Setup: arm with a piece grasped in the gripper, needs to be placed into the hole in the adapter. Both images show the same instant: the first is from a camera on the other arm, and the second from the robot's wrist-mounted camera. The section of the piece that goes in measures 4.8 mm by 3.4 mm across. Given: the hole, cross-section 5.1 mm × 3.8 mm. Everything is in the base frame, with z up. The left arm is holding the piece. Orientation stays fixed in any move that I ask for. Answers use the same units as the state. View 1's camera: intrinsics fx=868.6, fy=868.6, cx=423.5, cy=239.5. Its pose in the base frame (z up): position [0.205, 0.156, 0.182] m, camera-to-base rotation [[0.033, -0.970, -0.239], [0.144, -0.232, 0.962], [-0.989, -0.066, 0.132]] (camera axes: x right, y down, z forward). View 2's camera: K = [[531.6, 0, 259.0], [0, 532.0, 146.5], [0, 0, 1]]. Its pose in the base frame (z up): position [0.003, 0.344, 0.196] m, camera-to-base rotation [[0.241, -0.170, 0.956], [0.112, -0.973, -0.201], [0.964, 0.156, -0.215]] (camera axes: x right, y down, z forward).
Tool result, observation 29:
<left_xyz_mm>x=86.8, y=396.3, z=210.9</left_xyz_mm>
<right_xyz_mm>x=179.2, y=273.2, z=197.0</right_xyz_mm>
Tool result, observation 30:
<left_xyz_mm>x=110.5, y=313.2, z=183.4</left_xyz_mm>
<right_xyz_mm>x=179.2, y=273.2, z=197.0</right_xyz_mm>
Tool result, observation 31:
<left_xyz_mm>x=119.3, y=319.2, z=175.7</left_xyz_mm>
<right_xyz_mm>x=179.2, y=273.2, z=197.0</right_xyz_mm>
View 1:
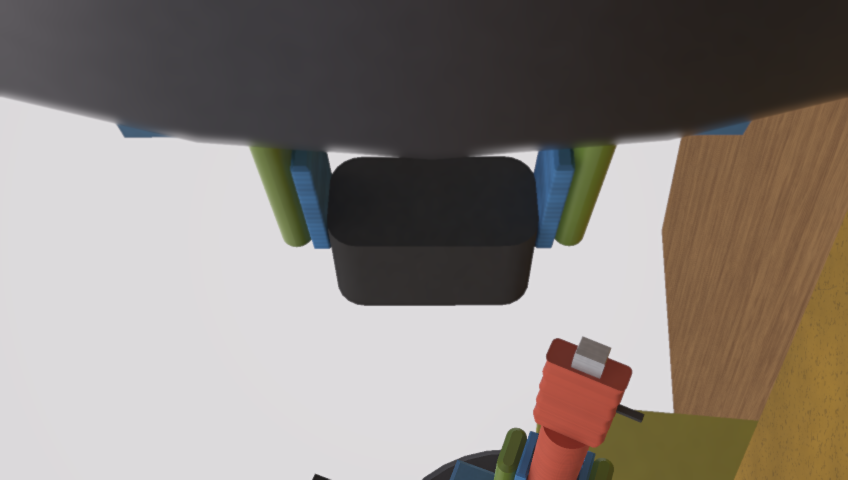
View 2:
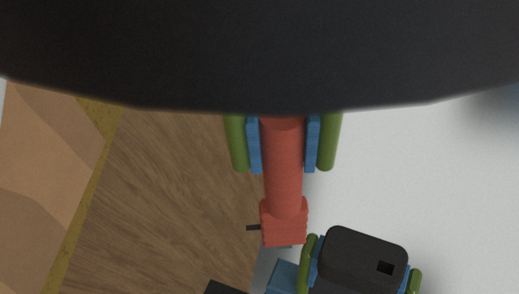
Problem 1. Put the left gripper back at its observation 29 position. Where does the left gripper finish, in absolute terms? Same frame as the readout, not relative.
x=86.8, y=396.3, z=210.9
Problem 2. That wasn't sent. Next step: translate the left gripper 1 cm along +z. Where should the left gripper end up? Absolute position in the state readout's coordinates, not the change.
x=119.3, y=319.2, z=185.7
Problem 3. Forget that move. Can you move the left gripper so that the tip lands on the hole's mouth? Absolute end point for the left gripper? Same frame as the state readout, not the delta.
x=130.4, y=313.5, z=207.6
